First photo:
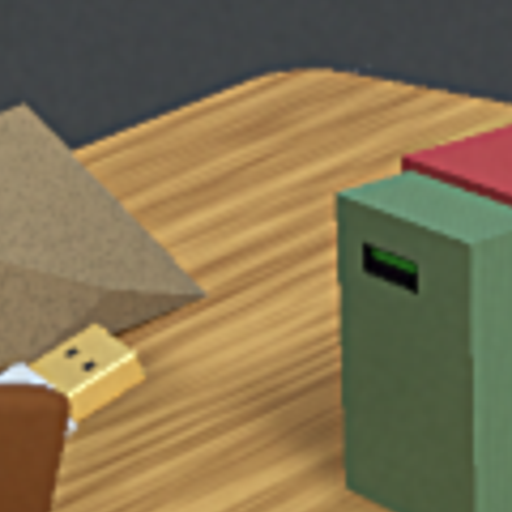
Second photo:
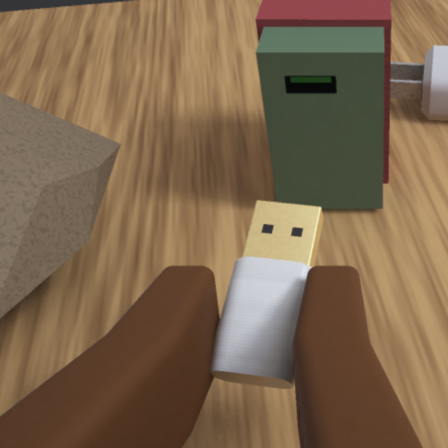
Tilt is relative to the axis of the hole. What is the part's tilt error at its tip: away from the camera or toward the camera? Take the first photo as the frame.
The tip is off by 16° toward the camera.

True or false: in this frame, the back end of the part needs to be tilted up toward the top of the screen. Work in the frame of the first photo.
True

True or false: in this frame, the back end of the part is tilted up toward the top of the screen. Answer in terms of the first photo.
False
